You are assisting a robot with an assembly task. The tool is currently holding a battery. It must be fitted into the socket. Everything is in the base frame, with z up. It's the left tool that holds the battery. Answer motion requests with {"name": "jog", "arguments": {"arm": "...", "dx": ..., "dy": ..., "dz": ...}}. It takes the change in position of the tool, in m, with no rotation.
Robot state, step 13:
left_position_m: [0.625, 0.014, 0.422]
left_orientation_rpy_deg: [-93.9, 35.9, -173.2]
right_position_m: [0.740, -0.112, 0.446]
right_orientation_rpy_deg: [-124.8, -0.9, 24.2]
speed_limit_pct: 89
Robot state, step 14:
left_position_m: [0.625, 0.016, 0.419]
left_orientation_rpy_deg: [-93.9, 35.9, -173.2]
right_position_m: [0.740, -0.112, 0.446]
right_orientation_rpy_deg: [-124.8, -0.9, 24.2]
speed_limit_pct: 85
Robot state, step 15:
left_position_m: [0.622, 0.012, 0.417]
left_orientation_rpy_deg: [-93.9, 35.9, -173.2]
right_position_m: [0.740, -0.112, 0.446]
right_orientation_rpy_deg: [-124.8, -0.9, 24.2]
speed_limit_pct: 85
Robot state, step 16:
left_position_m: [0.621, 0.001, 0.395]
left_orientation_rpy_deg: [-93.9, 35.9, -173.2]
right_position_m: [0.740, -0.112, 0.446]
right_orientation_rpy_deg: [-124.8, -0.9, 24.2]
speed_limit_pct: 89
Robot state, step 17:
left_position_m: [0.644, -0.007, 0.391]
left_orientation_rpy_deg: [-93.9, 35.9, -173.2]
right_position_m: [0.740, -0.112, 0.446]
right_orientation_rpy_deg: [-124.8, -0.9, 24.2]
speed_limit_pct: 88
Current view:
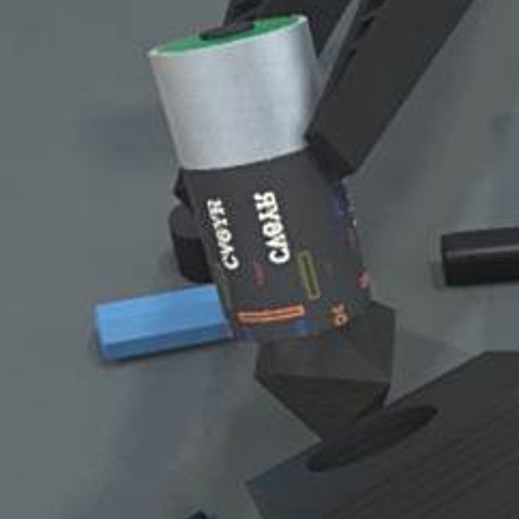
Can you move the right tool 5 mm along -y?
{"name": "jog", "arguments": {"arm": "right", "dx": 0.000, "dy": -0.005, "dz": 0.000}}
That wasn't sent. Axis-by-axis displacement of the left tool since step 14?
[0.019, -0.023, -0.028]
